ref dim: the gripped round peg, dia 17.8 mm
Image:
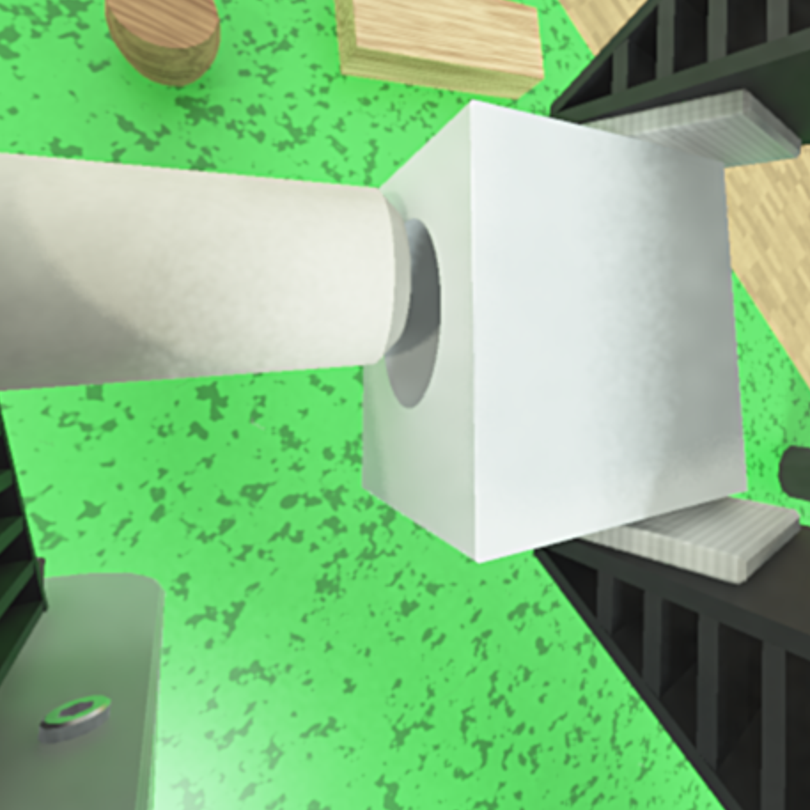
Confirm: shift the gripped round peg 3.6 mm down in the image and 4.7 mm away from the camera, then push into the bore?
No. That move goes the wrong way. Move the gripped round peg 3.6 mm down in the image and 4.7 mm toward the camera. Then guide it straight in.
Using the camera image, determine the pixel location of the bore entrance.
(408, 312)
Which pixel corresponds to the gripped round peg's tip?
(391, 276)
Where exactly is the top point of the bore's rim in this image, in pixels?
(411, 218)
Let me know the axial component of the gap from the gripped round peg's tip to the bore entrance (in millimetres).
0.4
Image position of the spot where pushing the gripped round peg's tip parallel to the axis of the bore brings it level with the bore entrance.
(395, 276)
